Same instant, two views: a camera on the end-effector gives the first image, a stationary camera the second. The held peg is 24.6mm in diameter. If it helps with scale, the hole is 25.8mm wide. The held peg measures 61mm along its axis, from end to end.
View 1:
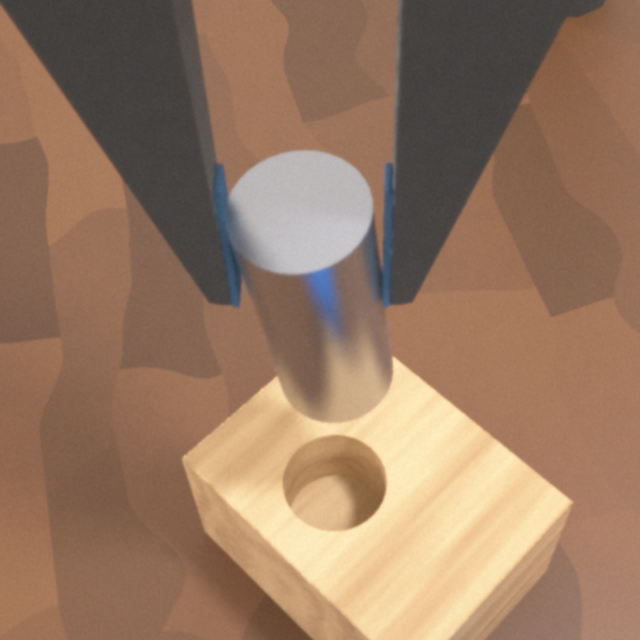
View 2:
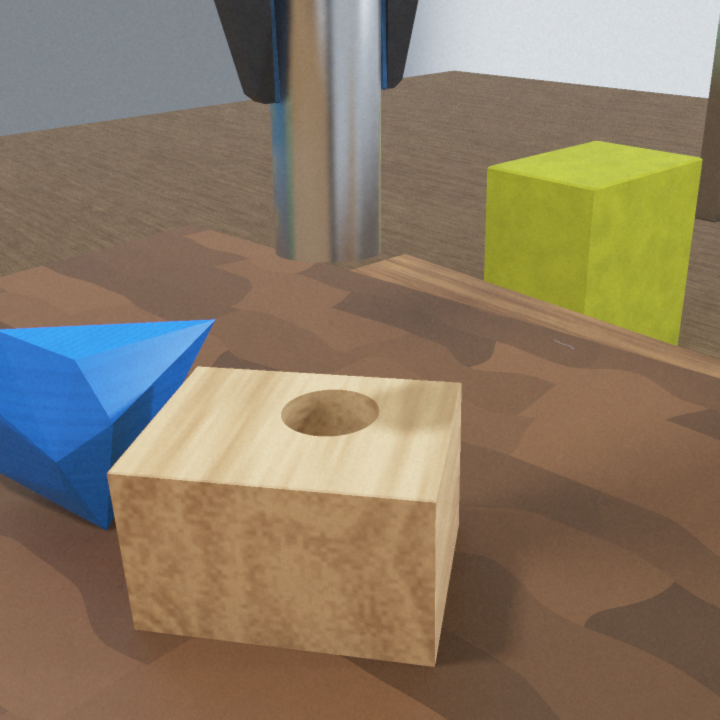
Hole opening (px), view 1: [334, 481]
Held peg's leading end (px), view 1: [336, 370]
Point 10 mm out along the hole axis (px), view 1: [333, 464]
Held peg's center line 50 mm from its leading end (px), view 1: [306, 244]
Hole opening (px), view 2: [330, 411]
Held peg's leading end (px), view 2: [328, 251]
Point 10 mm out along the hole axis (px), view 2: [328, 377]
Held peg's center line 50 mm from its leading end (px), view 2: [323, 23]
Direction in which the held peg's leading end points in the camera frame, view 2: [0.01, 0.95, 0.32]
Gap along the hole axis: 45.3 mm
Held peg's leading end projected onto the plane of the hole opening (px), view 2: [336, 420]
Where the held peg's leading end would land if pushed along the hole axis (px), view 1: [340, 462]

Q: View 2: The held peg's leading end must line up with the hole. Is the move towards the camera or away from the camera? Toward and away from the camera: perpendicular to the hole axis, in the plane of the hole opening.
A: Away

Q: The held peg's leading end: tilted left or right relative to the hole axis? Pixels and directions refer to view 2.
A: Left

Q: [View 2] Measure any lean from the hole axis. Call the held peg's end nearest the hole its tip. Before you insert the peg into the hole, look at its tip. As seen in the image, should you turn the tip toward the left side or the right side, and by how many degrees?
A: The right side, 2 degrees

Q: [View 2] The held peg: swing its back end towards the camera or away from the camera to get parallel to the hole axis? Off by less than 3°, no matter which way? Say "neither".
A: Towards

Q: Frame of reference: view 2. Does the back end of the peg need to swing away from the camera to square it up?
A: No

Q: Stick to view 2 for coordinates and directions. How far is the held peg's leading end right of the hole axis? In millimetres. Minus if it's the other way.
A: +1.4

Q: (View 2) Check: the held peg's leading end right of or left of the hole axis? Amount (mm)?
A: Right, 1.4 mm
